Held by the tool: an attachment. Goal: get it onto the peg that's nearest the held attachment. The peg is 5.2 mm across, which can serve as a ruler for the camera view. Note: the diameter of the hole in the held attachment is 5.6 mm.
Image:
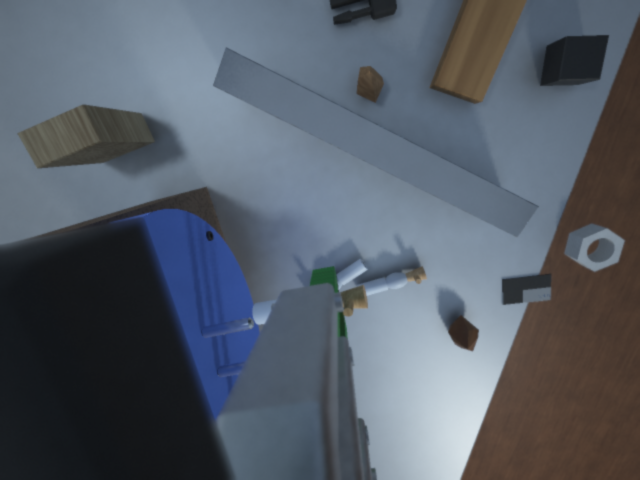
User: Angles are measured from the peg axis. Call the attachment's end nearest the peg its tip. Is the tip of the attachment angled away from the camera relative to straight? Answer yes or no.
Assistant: yes
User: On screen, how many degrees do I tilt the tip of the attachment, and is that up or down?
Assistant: 2°, down
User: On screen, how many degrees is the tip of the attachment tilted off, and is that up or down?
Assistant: 2°, up
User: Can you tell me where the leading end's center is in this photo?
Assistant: (256, 313)
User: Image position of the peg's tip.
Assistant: (252, 322)
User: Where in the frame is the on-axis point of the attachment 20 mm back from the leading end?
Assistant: (299, 306)
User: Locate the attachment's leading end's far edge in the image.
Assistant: (261, 313)
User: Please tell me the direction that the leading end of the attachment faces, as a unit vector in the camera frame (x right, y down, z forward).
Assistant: [-0.96, 0.19, 0.21]
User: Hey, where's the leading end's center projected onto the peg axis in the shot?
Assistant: (259, 321)
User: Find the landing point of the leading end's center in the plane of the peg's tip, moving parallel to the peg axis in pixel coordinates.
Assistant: (250, 315)
